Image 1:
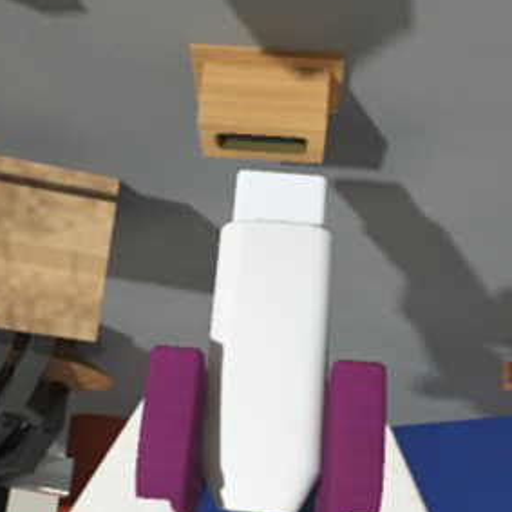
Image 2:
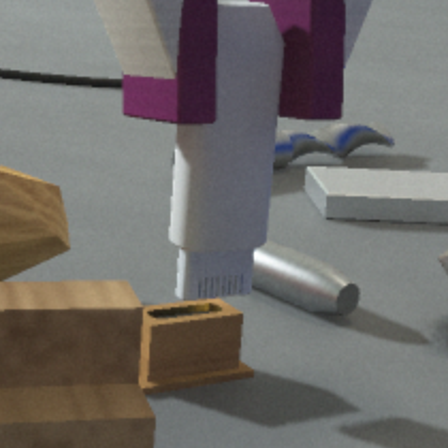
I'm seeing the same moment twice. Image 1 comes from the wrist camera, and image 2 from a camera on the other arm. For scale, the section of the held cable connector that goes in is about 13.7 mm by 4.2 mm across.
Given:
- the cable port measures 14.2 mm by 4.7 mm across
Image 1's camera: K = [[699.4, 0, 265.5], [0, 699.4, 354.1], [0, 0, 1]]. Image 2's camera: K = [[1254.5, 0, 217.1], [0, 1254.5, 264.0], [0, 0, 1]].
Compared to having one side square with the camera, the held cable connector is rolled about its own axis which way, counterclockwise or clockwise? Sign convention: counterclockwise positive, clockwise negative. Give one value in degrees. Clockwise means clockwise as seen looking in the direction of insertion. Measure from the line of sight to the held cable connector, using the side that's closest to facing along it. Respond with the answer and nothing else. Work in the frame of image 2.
31
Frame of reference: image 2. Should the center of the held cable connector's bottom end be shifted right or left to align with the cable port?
left
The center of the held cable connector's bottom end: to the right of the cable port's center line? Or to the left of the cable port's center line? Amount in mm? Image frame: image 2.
right, 4.7 mm
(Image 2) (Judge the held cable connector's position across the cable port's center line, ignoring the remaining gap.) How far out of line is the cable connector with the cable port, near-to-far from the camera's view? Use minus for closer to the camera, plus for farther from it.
-1.1 mm
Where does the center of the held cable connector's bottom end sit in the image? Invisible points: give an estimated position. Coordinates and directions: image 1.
(282, 179)
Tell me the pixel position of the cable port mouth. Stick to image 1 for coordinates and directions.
(261, 143)
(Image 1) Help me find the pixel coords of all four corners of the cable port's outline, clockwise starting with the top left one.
(213, 132), (309, 137), (308, 155), (216, 149)
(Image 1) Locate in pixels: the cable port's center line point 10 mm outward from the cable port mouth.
(256, 204)
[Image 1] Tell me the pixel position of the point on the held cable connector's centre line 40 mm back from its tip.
(262, 439)
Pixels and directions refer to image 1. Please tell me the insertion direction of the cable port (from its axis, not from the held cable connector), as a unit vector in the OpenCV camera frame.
[0.08, -0.96, 0.26]
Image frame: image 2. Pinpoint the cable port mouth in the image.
(185, 310)
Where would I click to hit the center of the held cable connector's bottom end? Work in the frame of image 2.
(213, 294)
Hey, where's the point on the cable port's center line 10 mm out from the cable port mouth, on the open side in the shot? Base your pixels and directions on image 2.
(189, 256)
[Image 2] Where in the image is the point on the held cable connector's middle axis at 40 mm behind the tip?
(232, 64)
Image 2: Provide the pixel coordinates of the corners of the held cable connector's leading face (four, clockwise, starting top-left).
(173, 294), (241, 287), (253, 294), (184, 302)
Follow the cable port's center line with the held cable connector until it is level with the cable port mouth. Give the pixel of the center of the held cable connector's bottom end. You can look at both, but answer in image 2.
(212, 315)
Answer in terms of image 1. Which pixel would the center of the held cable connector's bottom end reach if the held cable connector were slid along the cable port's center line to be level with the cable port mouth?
(284, 157)
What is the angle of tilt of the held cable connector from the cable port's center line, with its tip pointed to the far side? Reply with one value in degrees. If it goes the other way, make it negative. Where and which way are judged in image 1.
0
